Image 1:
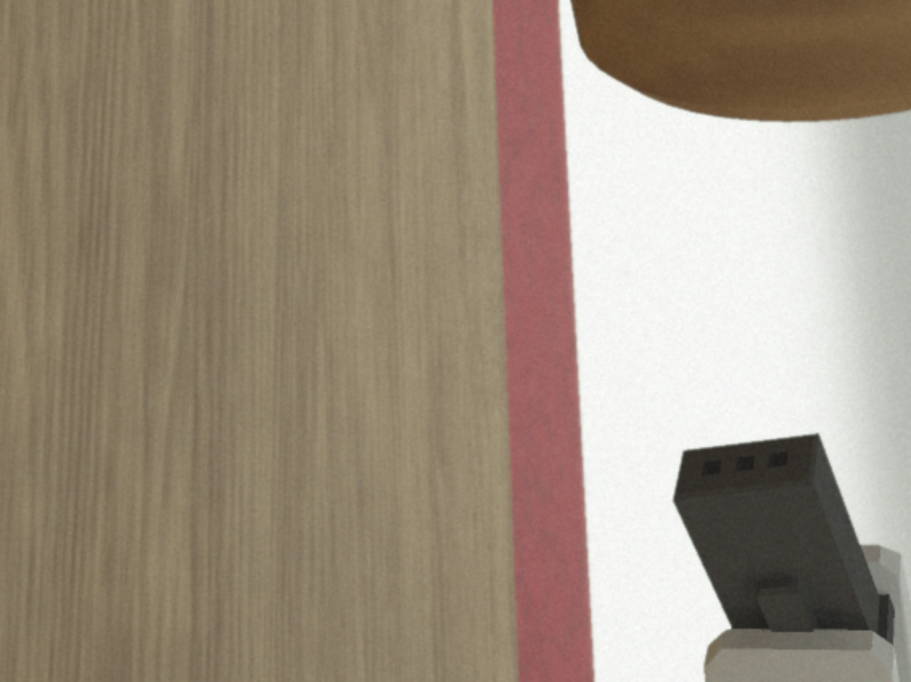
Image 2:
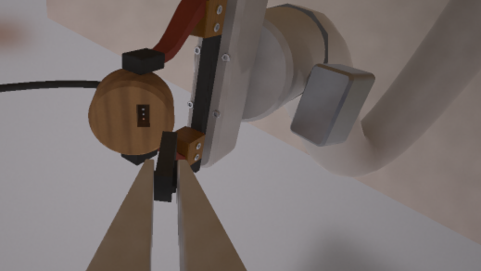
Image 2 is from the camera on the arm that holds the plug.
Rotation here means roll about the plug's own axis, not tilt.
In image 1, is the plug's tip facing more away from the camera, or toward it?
Toward
